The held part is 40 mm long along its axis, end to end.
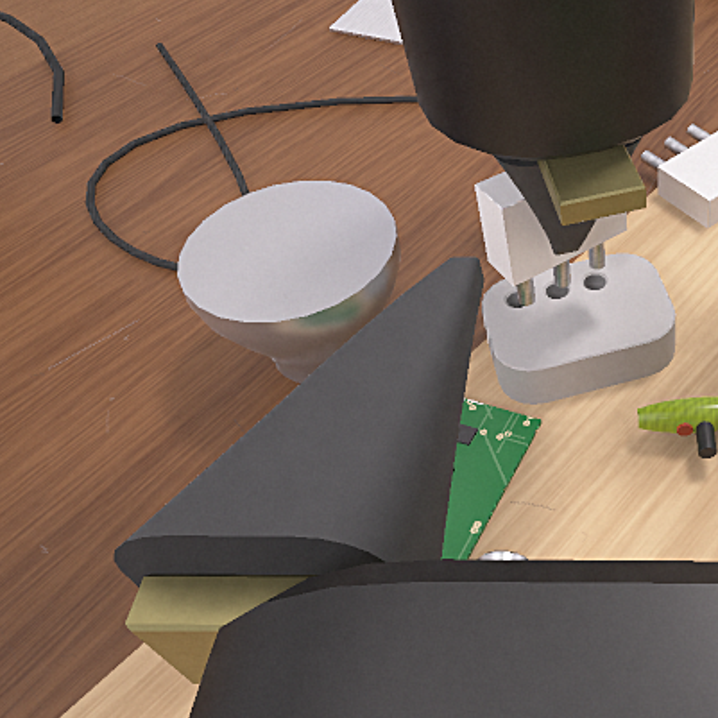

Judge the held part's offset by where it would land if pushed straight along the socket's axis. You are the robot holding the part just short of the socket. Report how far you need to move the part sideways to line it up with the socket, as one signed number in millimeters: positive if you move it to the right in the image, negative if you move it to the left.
-2.1 mm
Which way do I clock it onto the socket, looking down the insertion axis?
Clockwise
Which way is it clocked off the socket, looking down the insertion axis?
Counterclockwise
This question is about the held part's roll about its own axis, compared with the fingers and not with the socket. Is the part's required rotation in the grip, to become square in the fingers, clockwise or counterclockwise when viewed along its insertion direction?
Clockwise
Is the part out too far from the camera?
No
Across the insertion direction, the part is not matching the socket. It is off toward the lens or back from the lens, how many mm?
Toward the lens, 13.8 mm.
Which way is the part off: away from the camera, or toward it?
toward
